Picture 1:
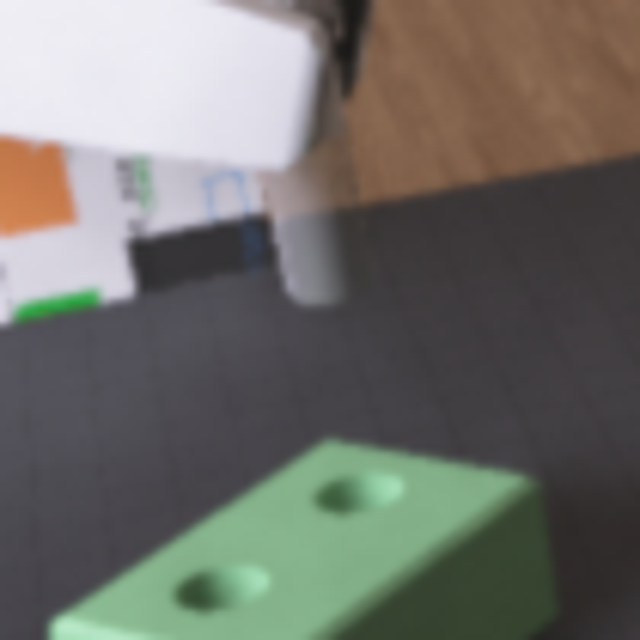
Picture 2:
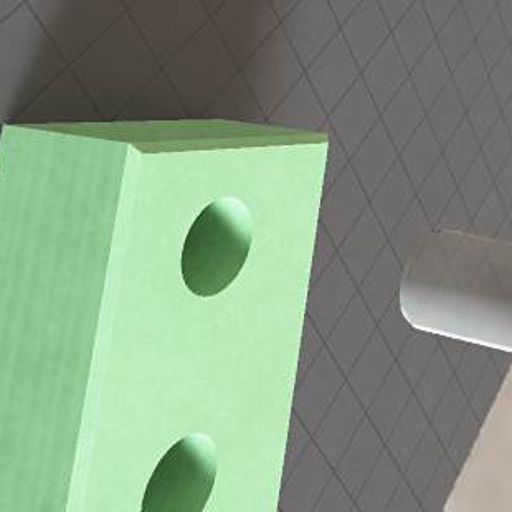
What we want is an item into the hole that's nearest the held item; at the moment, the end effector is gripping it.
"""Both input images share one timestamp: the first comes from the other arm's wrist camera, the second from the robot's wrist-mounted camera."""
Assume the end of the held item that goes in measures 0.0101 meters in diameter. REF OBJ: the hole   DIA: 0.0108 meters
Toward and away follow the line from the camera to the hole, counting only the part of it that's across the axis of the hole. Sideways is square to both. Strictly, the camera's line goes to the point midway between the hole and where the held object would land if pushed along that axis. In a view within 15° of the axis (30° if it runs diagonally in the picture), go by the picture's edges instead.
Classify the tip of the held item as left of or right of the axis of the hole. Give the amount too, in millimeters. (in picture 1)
right, 1.3 mm
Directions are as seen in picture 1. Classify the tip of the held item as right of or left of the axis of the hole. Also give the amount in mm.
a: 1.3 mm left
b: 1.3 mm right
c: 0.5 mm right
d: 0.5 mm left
b
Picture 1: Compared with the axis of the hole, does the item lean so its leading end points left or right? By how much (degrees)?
right, 1 degree
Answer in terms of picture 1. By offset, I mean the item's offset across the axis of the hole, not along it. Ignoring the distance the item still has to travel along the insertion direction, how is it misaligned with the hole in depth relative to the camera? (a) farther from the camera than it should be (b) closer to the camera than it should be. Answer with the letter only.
b
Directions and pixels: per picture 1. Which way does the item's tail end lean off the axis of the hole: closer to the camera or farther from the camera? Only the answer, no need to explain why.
closer
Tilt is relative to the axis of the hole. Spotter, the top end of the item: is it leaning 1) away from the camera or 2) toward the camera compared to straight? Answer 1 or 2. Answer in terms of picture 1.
2
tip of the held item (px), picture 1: x=332, y=288
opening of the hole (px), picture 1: x=357, y=493
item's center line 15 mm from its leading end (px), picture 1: x=309, y=166
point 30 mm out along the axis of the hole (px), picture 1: x=315, y=258
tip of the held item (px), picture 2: x=424, y=276
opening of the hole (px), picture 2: x=218, y=246
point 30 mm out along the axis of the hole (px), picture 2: x=447, y=288
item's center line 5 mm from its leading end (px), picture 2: x=465, y=285
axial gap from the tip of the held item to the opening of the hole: 26.3 mm
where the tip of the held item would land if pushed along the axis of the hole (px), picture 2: x=227, y=240
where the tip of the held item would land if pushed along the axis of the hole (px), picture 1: x=368, y=493
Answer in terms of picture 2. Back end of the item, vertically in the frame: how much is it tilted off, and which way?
2°, down
